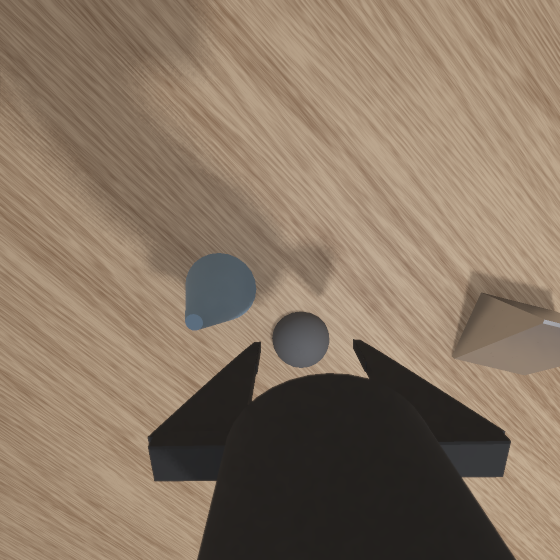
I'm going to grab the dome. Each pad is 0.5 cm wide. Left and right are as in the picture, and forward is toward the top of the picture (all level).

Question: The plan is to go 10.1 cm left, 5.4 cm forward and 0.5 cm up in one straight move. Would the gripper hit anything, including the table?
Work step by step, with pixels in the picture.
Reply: Path of the gripper's tip: (306, 344) to (84, 239)
Height above the table: 4.3 cm to 4.8 cm
After 2.4 cm, a finger hits the cone at (208, 324).
Answer: Yes.
